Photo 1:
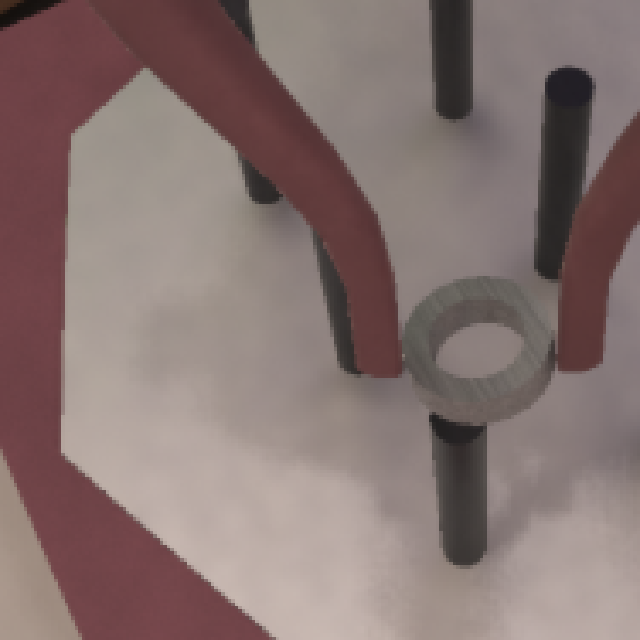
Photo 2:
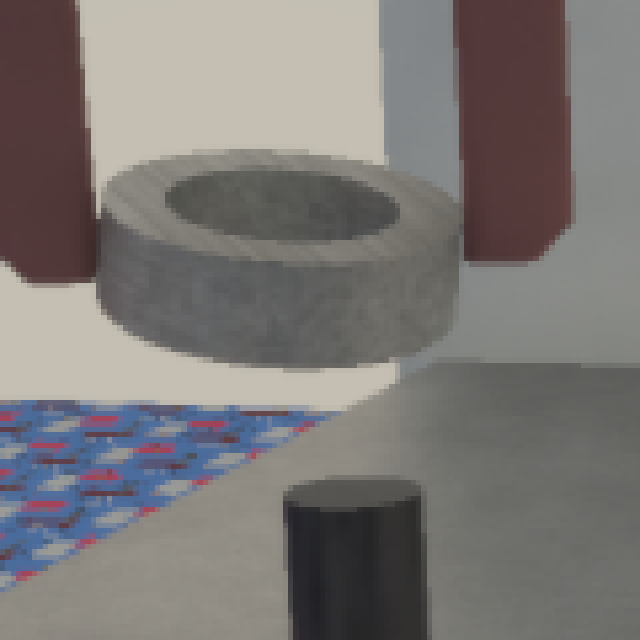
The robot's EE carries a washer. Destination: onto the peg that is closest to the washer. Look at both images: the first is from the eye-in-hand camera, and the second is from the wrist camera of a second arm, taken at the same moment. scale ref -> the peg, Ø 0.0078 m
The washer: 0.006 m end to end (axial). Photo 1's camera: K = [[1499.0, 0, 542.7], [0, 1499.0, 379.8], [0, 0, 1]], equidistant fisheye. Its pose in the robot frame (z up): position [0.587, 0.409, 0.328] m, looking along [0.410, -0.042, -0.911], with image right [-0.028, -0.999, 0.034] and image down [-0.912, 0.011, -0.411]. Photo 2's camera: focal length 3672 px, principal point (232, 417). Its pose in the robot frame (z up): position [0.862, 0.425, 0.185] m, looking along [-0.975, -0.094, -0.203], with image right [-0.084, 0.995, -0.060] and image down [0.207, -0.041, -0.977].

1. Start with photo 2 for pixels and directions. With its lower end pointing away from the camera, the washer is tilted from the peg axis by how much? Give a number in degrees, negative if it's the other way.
+9

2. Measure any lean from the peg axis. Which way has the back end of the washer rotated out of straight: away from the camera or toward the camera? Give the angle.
Toward the camera, 9°

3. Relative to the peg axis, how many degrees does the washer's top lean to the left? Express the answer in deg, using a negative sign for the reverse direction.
-7

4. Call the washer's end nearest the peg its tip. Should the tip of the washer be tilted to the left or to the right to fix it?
The tip should be tilted to the right.

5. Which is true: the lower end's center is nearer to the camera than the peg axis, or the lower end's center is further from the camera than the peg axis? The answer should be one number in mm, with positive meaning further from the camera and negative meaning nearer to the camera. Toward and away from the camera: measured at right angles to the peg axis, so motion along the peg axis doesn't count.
-2.9

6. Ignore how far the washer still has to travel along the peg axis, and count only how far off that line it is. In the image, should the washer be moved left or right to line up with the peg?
Right
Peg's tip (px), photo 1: (458, 418)
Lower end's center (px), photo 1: (482, 362)
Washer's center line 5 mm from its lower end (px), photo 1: (477, 340)
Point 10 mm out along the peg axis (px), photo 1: (456, 388)
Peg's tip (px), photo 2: (352, 492)
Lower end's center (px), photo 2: (275, 308)
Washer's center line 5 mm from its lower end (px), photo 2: (281, 219)
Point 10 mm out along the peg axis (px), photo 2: (342, 313)
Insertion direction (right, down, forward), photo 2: [0.06, 0.98, 0.20]
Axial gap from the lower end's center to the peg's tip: 11.0 mm
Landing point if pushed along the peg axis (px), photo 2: (287, 507)
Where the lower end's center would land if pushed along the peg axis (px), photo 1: (482, 396)

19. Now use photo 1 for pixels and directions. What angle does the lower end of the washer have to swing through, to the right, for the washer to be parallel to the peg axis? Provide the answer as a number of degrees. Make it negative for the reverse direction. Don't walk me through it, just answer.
-7
